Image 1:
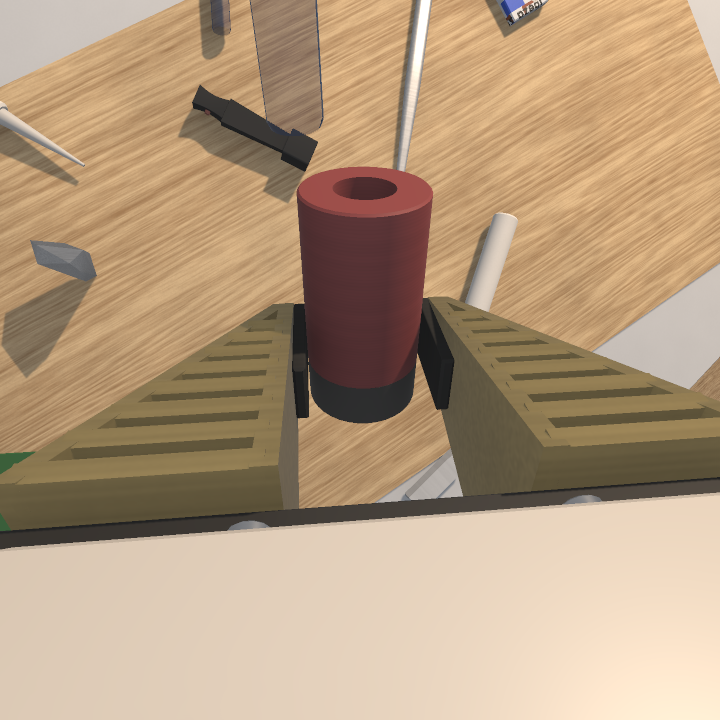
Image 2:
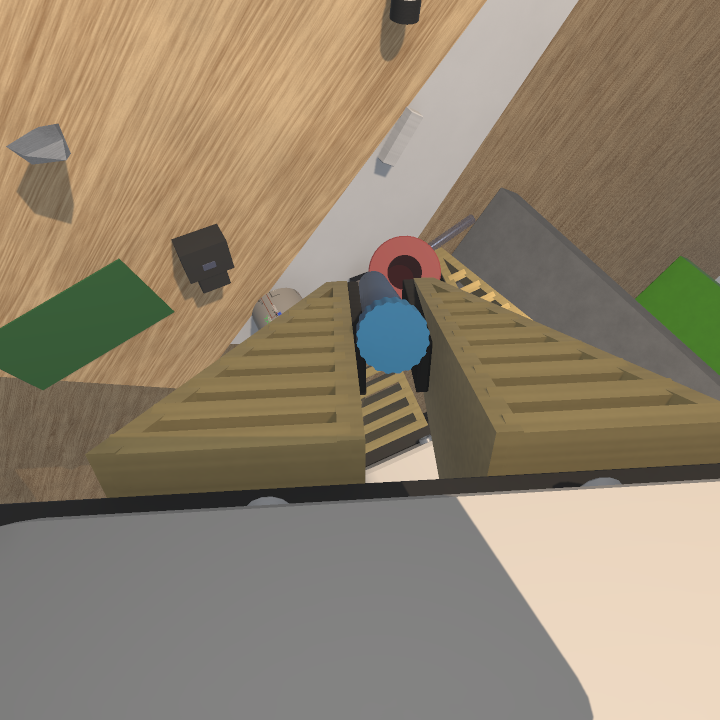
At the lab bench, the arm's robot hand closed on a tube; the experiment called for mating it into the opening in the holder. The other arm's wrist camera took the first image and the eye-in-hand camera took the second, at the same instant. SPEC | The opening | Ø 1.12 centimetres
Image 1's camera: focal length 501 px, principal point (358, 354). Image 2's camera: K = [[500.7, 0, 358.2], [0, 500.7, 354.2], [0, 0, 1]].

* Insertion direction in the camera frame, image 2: [0.03, -0.09, 1.00]
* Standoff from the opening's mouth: 10.3 mm
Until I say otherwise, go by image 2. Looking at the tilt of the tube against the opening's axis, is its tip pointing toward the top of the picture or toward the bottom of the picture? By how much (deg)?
9° up
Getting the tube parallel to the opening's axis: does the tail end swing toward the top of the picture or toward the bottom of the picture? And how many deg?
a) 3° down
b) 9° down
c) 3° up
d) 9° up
d
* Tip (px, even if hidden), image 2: (373, 285)
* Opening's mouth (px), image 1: (364, 187)
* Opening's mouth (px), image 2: (404, 272)
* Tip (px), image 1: (295, 125)
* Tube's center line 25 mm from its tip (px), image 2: (377, 295)
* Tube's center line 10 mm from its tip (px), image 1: (288, 54)
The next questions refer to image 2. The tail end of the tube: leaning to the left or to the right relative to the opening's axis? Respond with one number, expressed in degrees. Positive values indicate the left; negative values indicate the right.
-2
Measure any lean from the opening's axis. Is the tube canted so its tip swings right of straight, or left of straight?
Left
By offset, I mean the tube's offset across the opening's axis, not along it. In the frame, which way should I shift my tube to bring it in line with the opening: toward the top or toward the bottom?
top
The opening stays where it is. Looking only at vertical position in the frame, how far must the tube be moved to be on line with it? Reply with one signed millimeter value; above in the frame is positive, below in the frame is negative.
+4.7 mm
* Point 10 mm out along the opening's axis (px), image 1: (365, 125)
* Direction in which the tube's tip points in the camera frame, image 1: [0.01, 0.68, 0.73]
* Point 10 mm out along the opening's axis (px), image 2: (406, 269)
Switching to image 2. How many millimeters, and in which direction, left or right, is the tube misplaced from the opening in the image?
10.1 mm, left
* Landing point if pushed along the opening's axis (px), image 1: (300, 189)
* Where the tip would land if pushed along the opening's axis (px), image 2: (373, 287)
